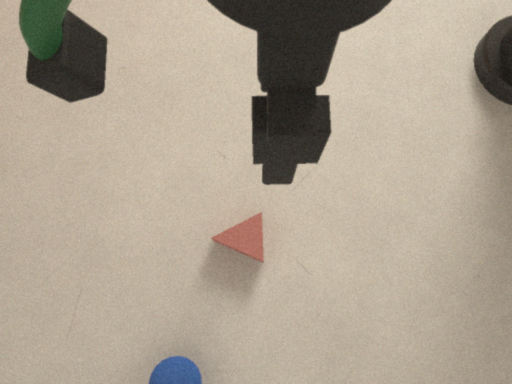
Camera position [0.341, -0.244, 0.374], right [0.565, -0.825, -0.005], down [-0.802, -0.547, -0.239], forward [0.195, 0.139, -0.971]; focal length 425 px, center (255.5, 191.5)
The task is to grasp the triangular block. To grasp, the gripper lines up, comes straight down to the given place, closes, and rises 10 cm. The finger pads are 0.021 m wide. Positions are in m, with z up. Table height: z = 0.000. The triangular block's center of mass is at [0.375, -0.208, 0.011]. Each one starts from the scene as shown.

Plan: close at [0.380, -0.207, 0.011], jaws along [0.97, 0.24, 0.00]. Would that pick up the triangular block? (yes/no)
yes

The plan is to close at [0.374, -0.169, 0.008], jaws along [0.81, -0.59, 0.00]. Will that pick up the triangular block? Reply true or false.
false

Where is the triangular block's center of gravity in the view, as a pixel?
[245, 238]

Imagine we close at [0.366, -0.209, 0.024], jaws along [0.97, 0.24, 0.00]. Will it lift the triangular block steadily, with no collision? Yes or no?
No

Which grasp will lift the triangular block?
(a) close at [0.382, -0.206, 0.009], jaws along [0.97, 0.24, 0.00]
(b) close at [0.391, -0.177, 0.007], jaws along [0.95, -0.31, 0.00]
(a)

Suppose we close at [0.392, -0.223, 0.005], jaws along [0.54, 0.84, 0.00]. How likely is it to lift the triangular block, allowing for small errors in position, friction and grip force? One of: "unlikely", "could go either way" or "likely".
could go either way
